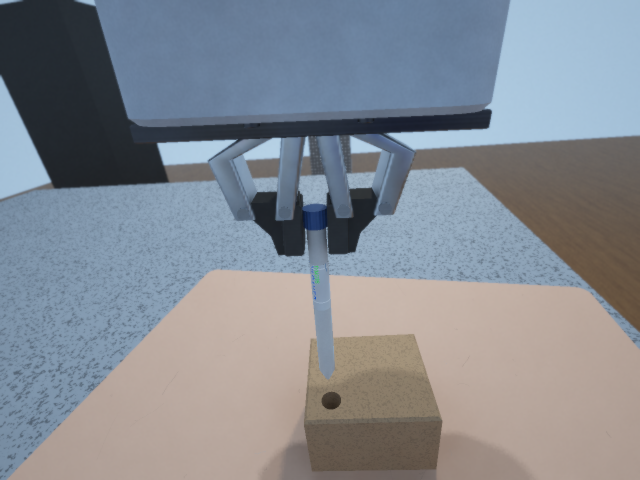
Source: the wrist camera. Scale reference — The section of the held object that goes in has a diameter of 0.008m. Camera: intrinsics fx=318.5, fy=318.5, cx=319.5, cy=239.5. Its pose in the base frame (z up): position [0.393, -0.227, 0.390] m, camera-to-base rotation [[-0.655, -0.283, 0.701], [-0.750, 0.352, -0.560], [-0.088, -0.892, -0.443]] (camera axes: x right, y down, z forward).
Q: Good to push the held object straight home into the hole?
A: Yes. It's lined up and straight, so push it straight in.
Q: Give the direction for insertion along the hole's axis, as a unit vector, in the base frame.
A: [0.00, 0.00, -1.00]
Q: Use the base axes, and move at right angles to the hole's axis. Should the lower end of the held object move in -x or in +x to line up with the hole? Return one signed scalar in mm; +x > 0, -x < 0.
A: -0.9
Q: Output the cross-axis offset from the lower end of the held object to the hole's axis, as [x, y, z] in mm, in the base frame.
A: [-0.9, 0.2, 0.0]
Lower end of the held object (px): [328, 377]
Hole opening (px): [331, 400]
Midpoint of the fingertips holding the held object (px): [316, 246]
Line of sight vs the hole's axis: 37°
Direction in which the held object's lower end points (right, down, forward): [0.07, 0.91, 0.42]
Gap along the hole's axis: 16.2 mm
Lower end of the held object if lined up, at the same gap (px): [329, 379]
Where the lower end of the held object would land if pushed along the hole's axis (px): [330, 399]
